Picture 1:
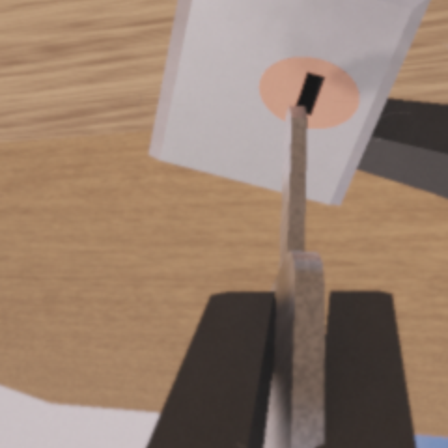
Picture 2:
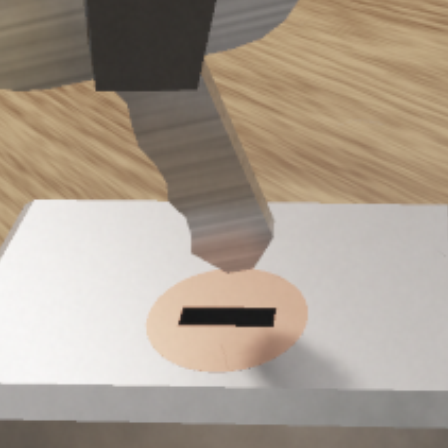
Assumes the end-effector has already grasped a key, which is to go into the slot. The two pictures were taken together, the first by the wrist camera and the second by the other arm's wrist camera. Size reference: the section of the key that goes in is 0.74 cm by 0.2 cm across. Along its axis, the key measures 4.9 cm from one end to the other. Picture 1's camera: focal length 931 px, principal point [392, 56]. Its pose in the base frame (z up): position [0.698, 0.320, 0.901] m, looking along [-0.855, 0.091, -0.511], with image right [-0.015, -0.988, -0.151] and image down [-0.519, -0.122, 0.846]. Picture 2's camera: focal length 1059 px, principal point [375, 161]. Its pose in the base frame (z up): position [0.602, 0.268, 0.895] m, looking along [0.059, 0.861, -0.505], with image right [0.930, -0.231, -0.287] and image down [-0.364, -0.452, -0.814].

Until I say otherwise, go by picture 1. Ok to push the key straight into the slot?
No. Swing the key's tail end 10° left and 14° closer to the camera, pivoting on its tip. Turn it 2° clockwise, as seen from its tail end. Move the key 1.3 mm right and 1.4 mm farther from the camera. Then slide it straight in.
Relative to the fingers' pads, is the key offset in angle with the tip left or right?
left
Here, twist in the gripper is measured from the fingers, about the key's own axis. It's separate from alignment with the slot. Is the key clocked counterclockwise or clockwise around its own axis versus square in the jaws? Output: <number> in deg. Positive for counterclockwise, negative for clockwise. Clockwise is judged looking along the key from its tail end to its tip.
-16
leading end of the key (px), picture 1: [295, 110]
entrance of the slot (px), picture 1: [309, 94]
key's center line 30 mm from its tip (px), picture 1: [288, 350]
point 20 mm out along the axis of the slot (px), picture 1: [282, 215]
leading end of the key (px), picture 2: [241, 262]
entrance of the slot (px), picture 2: [227, 317]
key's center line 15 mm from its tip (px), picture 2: [176, 126]
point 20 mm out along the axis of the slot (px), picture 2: [206, 105]
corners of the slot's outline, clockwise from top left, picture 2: [183, 306], [276, 308], [273, 327], [177, 325]
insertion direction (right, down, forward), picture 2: [0.01, 0.86, 0.52]
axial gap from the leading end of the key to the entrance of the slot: 4.7 mm
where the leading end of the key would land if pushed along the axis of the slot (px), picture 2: [245, 306]
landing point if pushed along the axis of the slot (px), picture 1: [301, 84]
